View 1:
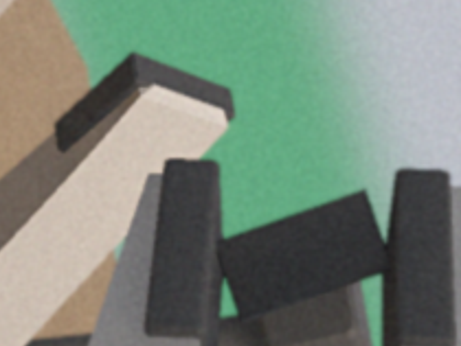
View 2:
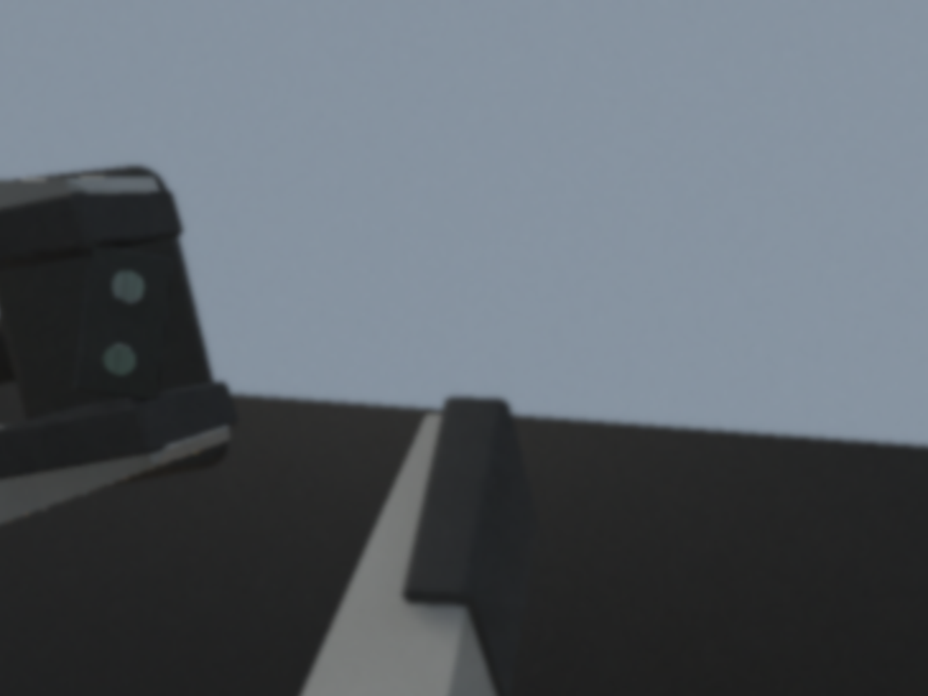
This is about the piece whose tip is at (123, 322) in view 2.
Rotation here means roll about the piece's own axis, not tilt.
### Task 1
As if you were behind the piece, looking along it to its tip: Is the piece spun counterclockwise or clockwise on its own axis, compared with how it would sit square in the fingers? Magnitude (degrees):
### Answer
Counterclockwise, 22°
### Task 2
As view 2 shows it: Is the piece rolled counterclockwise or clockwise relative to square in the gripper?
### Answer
Clockwise
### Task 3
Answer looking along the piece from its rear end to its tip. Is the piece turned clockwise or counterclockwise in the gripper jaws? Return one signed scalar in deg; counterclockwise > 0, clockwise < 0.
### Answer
+22
